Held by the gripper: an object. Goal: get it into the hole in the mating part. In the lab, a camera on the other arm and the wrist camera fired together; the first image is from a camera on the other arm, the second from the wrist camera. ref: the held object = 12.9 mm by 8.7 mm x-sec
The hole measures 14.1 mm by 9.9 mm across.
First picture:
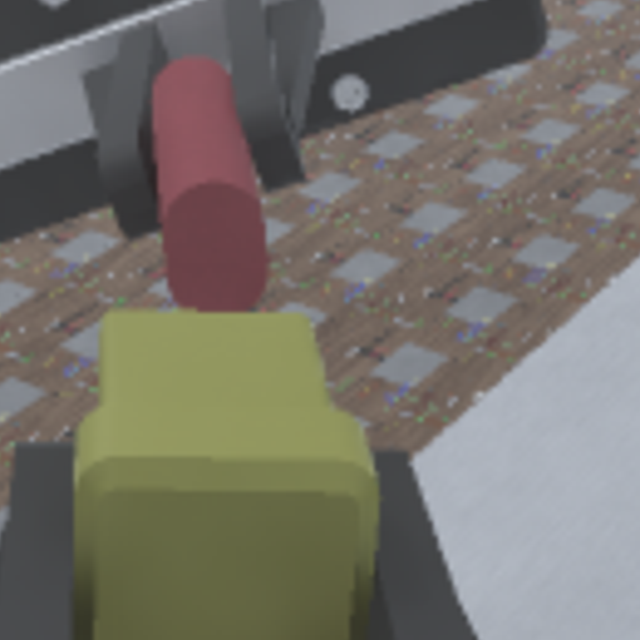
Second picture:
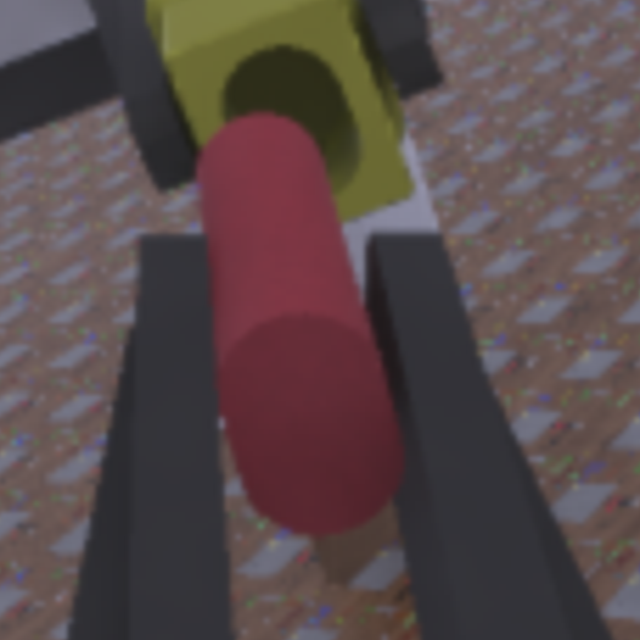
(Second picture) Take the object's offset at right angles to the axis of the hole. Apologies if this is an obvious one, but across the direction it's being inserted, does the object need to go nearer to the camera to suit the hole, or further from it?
further
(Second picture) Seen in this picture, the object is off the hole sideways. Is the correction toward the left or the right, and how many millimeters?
Toward the right, 3 mm
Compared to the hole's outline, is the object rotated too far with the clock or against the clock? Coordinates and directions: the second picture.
with
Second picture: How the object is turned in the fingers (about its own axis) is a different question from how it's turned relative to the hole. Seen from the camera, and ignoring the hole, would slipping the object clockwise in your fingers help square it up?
Yes
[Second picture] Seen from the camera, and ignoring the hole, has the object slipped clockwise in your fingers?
No
